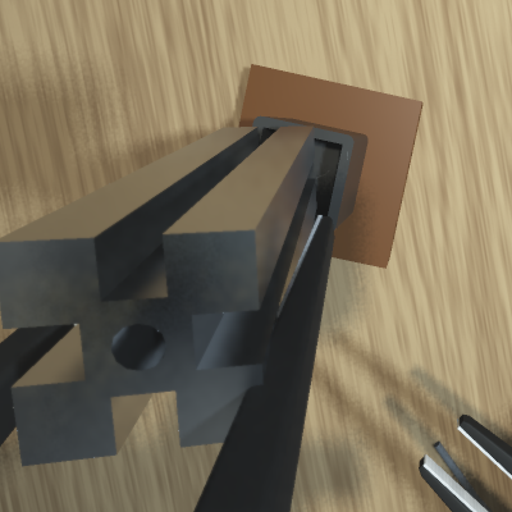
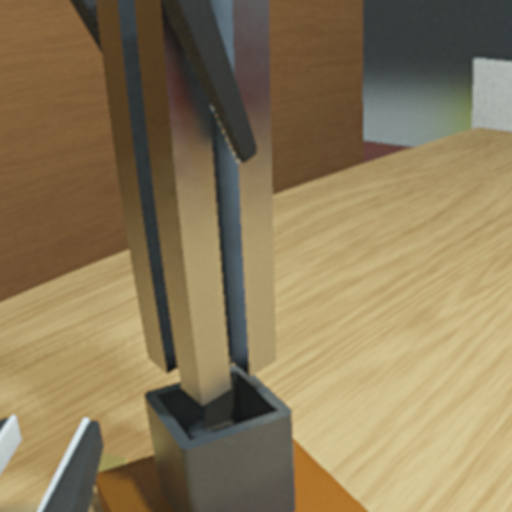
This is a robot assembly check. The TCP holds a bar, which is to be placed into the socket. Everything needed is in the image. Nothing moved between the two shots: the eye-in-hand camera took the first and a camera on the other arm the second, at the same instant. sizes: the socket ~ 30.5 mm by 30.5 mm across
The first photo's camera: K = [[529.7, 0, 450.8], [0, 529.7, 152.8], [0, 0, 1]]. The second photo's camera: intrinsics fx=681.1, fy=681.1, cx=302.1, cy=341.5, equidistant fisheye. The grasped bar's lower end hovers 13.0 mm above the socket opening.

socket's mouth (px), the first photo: (294, 175)
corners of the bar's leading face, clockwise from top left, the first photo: (223, 127), (313, 126), (316, 208), (229, 211)
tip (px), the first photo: (271, 168)
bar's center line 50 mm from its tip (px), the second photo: (197, 224)
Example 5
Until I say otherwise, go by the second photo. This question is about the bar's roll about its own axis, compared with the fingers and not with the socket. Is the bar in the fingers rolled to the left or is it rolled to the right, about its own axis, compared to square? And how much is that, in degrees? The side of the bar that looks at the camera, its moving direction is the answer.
0°
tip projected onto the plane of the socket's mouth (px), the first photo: (282, 166)
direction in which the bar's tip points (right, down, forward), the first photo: [-0.19, -0.16, 0.97]
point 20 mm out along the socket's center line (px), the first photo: (278, 180)
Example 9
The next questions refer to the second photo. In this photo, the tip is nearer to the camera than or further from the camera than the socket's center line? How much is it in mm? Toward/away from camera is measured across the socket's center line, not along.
further, 5.7 mm
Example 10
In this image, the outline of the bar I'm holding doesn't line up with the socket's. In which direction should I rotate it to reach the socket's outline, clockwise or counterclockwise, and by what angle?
Clockwise, 13°.
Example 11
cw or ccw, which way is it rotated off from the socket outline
ccw
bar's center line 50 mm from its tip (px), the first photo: (244, 204)
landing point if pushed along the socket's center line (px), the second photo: (214, 393)
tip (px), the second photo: (211, 359)
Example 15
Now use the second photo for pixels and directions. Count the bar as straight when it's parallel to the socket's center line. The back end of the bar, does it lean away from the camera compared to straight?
No
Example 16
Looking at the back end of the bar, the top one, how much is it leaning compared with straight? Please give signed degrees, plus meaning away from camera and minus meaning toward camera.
-12°
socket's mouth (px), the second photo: (215, 402)
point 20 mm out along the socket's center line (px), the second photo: (209, 348)
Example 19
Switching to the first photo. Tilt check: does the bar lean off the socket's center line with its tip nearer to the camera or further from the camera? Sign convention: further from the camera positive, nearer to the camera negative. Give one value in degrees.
8
